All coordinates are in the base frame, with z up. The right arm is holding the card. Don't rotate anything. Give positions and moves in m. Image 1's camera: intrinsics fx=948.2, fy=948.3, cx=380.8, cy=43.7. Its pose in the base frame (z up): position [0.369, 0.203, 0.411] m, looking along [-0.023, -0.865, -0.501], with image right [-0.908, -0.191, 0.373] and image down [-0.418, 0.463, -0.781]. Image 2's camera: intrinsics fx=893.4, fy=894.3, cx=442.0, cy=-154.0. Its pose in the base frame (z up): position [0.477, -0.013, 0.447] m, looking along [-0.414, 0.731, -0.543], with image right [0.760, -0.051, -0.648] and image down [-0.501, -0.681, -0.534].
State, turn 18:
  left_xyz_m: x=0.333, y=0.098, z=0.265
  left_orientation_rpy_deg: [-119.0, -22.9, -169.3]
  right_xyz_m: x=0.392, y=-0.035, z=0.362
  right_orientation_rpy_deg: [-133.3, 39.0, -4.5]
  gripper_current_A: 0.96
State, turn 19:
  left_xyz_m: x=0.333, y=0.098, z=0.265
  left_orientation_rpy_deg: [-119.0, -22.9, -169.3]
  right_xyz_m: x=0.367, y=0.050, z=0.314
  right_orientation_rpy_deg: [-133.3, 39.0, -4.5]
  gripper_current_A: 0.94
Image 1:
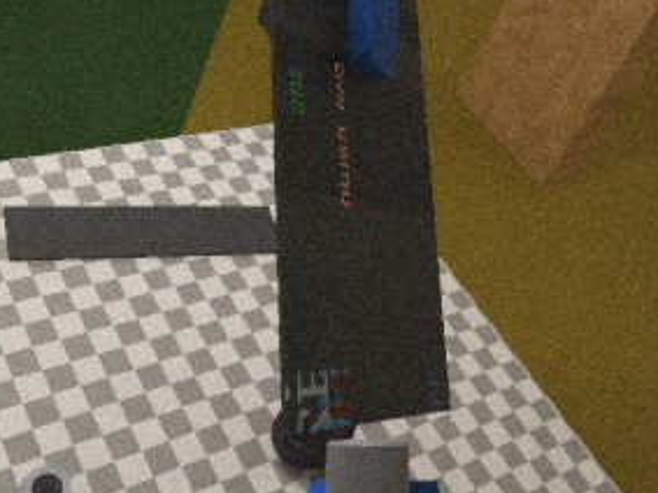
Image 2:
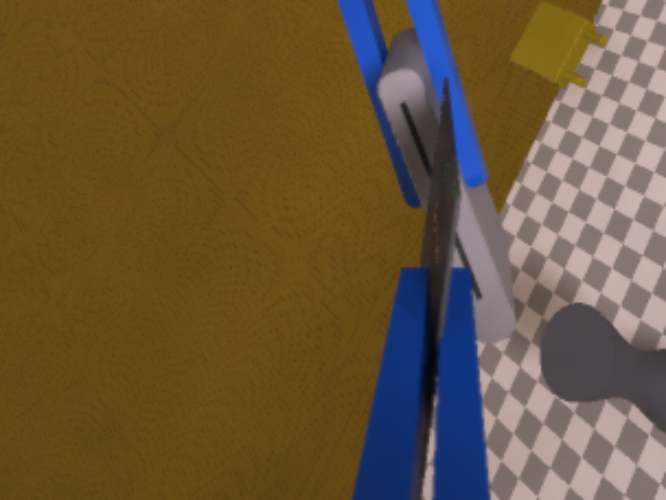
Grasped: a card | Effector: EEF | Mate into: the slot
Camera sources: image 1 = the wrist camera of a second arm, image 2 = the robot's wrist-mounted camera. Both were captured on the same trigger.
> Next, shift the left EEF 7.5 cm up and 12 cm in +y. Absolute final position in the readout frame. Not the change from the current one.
x=0.333, y=0.218, z=0.340
